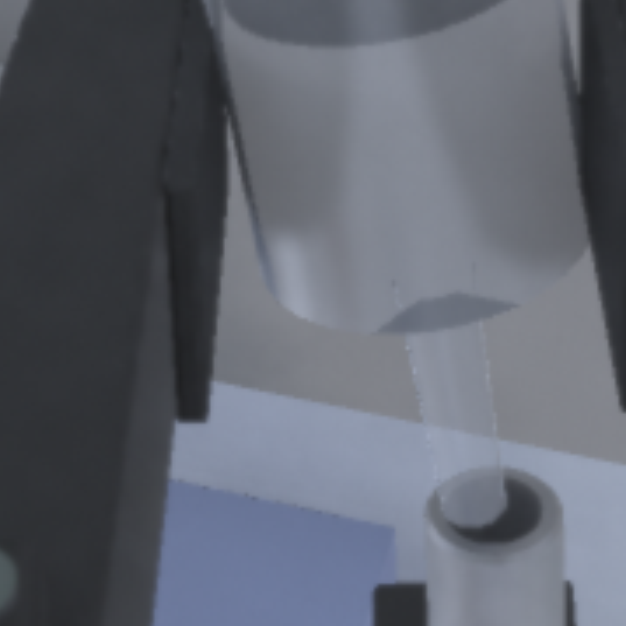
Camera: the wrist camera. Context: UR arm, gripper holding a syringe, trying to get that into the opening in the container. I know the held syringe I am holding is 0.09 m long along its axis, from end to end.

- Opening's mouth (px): (493, 509)
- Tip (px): (474, 505)
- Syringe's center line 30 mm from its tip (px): (403, 103)
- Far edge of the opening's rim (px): (492, 475)
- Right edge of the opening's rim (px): (542, 508)
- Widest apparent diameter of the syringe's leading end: 63 px
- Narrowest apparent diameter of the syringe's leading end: 41 px
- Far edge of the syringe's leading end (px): (474, 485)
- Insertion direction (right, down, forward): [0.04, 0.93, 0.37]
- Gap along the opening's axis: 2 mm
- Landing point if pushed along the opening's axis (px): (475, 524)
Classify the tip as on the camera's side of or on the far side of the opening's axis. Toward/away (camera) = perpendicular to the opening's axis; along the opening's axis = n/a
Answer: Camera's side
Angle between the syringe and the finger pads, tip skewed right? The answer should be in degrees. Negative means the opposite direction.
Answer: 8
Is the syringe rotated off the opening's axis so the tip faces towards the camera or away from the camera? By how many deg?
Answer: Towards, 3 degrees
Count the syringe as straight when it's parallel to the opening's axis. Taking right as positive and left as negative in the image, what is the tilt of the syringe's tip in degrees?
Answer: 7°
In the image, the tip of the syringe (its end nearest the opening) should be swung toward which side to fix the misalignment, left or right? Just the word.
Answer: left
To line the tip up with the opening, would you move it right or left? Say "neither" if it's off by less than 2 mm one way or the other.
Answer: neither
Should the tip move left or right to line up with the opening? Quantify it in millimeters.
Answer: Right, 1 mm
